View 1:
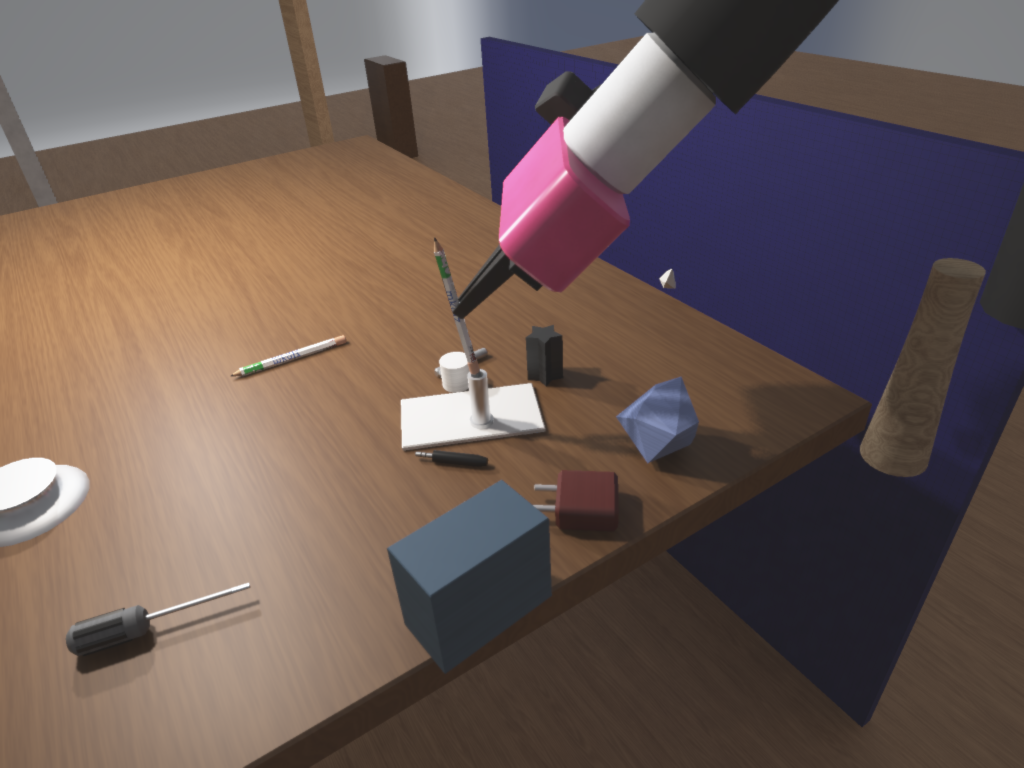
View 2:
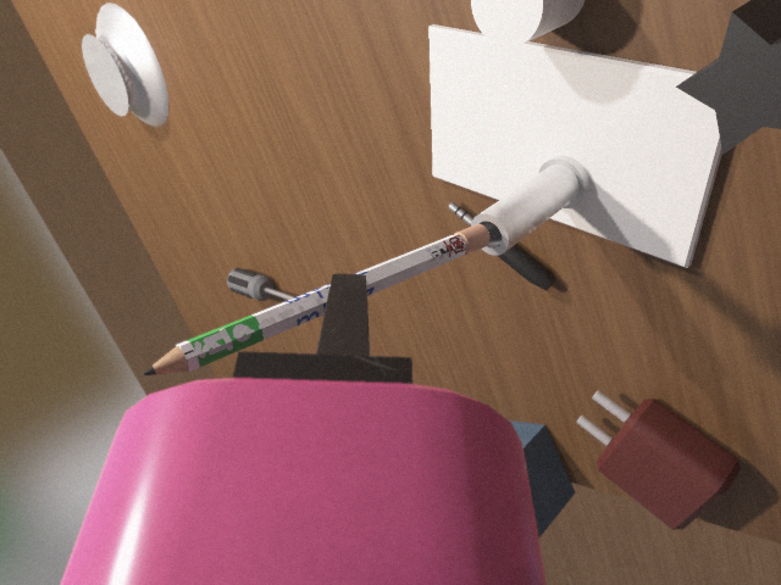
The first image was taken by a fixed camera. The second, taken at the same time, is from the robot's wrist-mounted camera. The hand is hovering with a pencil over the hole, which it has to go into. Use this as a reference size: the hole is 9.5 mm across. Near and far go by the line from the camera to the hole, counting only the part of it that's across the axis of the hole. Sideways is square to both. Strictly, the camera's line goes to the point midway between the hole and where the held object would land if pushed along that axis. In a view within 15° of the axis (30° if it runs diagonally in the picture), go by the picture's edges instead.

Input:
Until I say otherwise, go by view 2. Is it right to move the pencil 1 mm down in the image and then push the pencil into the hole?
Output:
Not yet. Swing the pencil's tail end 10° down in the image and 3° closer to the camera, pivoting on its leading end. Then make that move, and slide it straight in.
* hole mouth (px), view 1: (477, 374)
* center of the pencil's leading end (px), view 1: (475, 372)
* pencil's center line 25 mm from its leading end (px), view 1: (466, 343)
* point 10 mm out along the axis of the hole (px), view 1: (476, 363)
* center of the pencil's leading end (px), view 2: (483, 234)
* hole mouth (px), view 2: (489, 234)
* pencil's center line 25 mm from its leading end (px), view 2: (421, 260)
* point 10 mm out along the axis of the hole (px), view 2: (469, 249)
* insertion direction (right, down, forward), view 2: [0.69, -0.48, 0.55]
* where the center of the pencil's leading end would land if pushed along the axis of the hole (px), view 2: (486, 232)
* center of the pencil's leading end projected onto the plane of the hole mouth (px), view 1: (475, 374)

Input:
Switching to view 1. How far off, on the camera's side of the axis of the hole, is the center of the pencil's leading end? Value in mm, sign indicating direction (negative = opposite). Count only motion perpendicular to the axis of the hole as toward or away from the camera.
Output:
0
